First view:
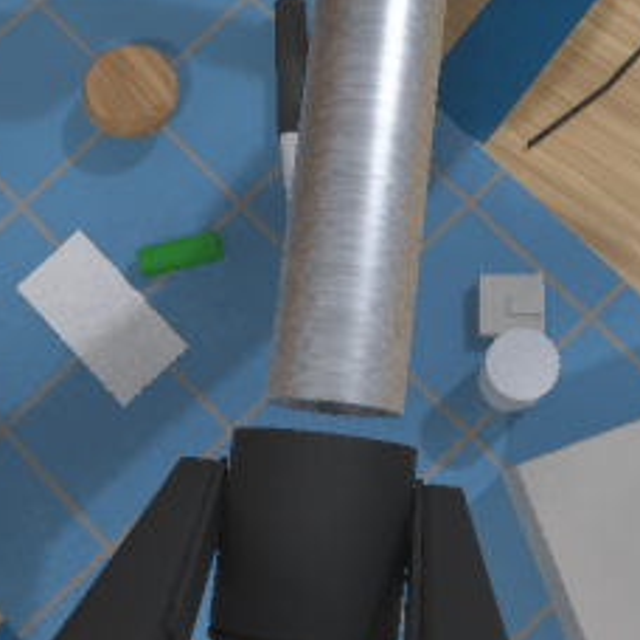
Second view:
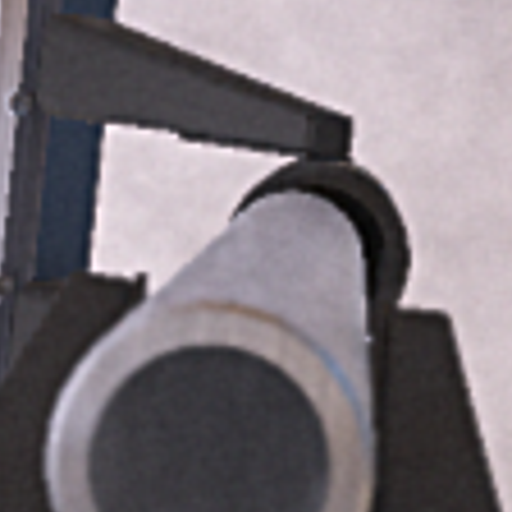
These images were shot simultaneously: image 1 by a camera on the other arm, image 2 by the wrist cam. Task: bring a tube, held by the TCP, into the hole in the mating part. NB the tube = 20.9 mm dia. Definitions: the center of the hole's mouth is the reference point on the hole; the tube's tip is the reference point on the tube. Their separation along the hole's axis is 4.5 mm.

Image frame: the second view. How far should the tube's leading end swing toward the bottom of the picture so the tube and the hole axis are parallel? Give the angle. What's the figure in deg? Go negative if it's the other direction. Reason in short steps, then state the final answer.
Leading end at (291, 263)
50 mm back along its center line: (272, 311)
If it were straight, that would be at (272, 311)
The difference has a component of 0.0 px toward the top of the picture
At about 8.95 px/mm, that's 0.0 / 8.95 = 0.0 mm
Its back end leans asin(0.0 / 50) = 0° that way
So: 0

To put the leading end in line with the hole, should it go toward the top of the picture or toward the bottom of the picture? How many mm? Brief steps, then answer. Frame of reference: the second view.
Leading end at (291, 263), hole at (316, 257)
Gap along the axis ≈ 4.5 mm
Pushed straight in, it lands at (292, 260)
Its miss has a component of 3.2 px toward the bottom of the picture
Scale that way ≈ 6.7 px/mm
Offset = 3.2 / 6.7 = 0.5 mm
So: up, 0.5 mm

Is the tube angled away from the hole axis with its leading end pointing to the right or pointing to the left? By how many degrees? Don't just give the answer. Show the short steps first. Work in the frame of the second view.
Leading end at (291, 263)
50 mm back along its center line: (272, 311)
If it were straight, that would be at (272, 311)
The difference has a component of 0.0 px to the left
At about 8.88 px/mm, that's 0.0 / 8.88 = 0.0 mm
Its back end leans asin(0.0 / 50) = 0° that way
So: 0°
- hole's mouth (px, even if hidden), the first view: (325, 439)
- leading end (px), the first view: (333, 408)
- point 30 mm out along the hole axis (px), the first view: (347, 250)
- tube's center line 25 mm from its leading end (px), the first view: (352, 247)
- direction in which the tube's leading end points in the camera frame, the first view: [-0.11, 0.98, -0.14]
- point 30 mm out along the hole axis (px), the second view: (310, 281)
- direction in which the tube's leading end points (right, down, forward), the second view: [0.01, -0.01, 1.00]
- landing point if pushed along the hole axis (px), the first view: (330, 438)

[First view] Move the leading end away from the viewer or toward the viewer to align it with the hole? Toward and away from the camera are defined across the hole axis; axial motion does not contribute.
away

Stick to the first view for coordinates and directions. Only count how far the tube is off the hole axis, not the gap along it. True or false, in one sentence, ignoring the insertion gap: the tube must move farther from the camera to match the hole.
True, it must move farther from the camera.
